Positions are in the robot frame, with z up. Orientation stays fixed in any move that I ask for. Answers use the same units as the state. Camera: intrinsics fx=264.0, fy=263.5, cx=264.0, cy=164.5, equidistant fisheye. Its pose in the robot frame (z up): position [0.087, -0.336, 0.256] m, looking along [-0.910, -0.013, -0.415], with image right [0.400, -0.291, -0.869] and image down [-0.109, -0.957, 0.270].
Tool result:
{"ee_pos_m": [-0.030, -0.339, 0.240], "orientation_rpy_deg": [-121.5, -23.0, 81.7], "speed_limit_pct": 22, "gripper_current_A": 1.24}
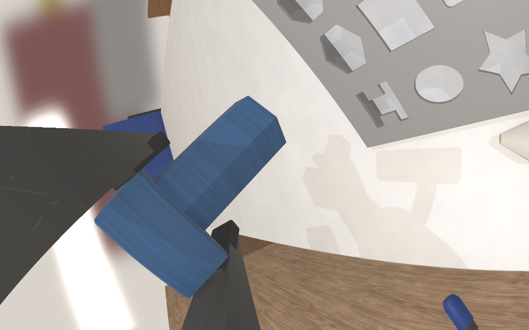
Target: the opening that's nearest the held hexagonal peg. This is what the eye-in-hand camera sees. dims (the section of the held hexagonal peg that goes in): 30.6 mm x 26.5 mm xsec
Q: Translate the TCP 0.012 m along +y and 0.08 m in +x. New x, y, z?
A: [0.050, -0.327, 0.240]
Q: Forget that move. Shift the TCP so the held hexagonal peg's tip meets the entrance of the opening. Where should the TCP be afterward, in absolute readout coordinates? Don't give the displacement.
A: [-0.030, -0.305, 0.172]
